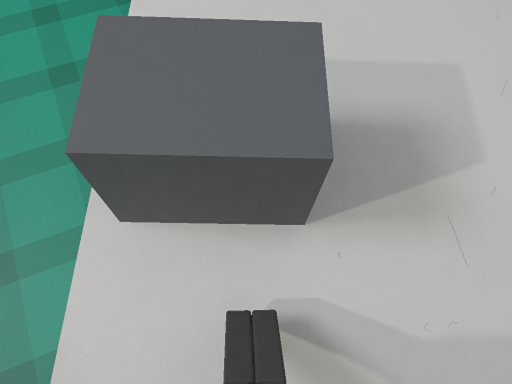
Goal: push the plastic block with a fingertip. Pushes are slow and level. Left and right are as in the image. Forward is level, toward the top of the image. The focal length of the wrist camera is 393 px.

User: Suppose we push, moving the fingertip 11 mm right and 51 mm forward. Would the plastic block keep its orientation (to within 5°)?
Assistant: No

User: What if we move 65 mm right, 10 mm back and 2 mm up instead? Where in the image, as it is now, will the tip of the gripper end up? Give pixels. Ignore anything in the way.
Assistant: [445, 348]

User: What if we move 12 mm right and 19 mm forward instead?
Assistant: [285, 264]
